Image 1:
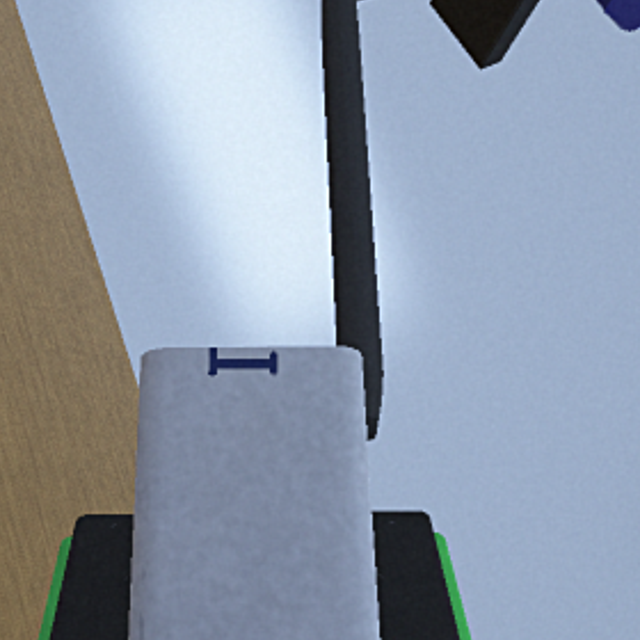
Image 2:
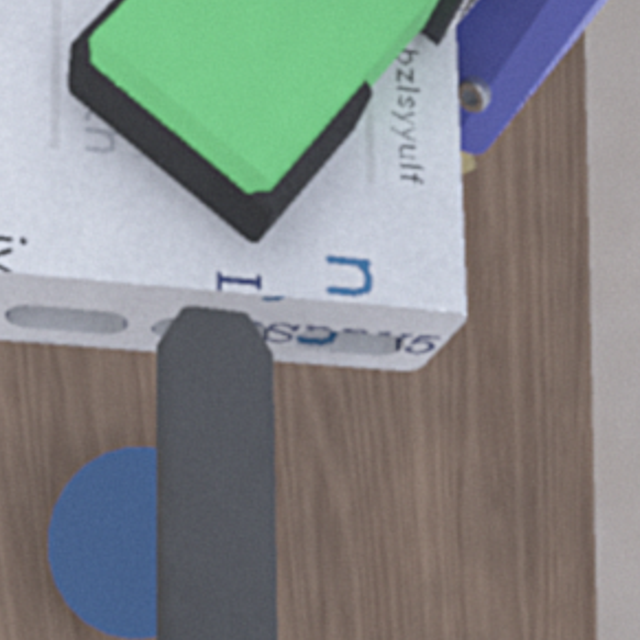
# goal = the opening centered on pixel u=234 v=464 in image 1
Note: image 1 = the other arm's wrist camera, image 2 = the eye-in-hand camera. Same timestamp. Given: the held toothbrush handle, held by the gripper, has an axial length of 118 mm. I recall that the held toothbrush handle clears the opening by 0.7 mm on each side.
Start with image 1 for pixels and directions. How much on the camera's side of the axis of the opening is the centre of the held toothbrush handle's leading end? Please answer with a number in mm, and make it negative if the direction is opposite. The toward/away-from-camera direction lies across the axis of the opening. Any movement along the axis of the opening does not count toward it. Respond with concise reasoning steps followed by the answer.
Image 1: leading end at (363, 429), opening at (234, 464)
Image 2: leading end at (214, 314), opening at (211, 331)
Let g be the gap along the axis, d the offset away from image 1's camera, and s the offset to the right in image 1
s ≈ 12.2 mm
In image 1 it looks 3.2 mm out along the axis: 0.96 g - 0.3 d + 0.02 s = 3.2
In image 2 it looks 0.4 mm across the axis (right is positive): -0.97 d + 0.24 s = 0.4
Solving: g = 3.9 mm, d = 2.6 mm
=> -2.6

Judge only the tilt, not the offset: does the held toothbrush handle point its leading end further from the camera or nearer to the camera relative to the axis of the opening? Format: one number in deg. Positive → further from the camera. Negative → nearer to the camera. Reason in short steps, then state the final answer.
Leading end at (363, 429)
30 mm back along its center line: (347, 165)
If it were straight, that would be at (346, 166)
The difference has a component of 0.0 px nearer to the camera
At about 4.93 px/mm, that's 0.0 / 4.93 = 0.0 mm
Its back end leans asin(0.0 / 30) = 0° that way
=> 0

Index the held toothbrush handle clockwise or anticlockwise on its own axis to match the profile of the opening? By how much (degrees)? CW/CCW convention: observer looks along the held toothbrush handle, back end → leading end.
4° anticlockwise

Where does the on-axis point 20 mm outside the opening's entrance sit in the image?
(234, 272)

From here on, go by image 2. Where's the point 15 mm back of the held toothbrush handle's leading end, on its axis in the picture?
(216, 455)

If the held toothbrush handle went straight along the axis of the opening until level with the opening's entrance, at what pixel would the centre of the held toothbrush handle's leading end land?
(214, 277)

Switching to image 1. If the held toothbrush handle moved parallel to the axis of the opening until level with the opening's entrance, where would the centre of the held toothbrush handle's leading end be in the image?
(365, 469)
